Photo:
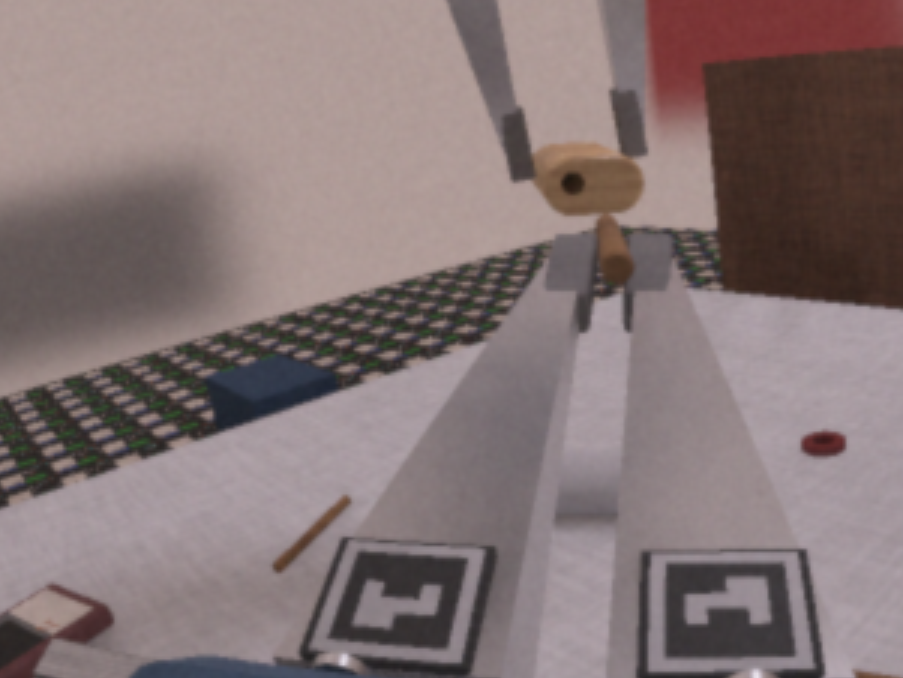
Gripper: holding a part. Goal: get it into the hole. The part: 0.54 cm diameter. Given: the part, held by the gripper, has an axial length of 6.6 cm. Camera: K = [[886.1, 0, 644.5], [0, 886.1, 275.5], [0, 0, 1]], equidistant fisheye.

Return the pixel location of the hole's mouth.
(572, 183)

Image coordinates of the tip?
(606, 225)

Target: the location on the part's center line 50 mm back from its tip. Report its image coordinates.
(613, 254)

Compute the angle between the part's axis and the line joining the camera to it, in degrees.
5.9°

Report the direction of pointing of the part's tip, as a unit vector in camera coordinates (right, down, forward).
[-0.07, -0.16, 0.99]

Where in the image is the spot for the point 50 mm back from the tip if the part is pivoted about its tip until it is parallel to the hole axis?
(653, 270)

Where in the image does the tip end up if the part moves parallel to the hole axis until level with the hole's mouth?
(573, 194)

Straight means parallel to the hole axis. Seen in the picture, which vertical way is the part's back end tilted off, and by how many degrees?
Up, 3.7°

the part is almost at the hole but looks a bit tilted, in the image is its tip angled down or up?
its tip is angled down.

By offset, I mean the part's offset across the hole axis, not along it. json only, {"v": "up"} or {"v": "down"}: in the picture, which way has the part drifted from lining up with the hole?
{"v": "down"}

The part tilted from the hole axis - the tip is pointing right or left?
right

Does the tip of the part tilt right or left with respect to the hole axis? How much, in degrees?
right, 8.1°
